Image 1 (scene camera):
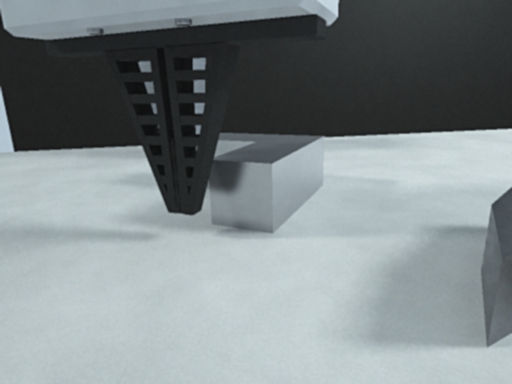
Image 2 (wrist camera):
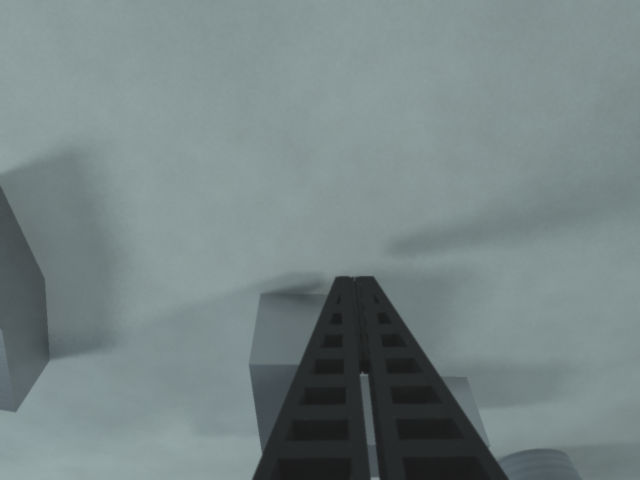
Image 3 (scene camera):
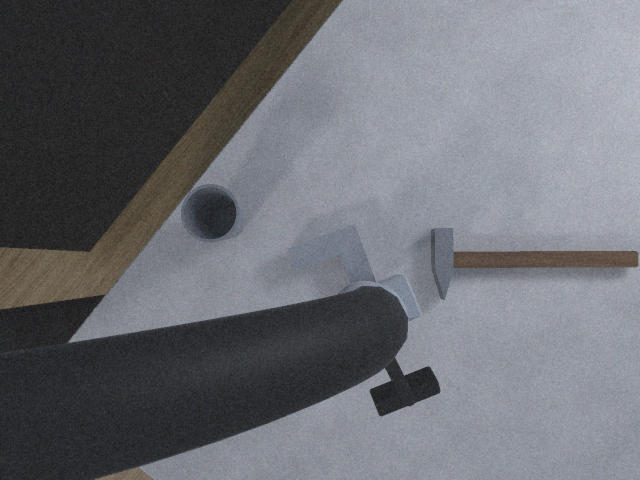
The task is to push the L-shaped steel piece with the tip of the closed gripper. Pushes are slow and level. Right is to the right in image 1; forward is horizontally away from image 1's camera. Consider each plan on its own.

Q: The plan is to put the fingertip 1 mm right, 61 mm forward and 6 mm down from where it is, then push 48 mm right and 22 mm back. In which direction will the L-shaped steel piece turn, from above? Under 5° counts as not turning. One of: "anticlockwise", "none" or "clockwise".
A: anticlockwise

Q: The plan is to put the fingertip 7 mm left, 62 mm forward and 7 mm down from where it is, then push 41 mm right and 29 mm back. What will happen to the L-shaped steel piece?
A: It slides, and turns counterclockwise by about 20° (seen from above).

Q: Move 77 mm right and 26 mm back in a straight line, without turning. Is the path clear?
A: Yes

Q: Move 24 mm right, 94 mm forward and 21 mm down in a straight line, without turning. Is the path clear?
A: No.
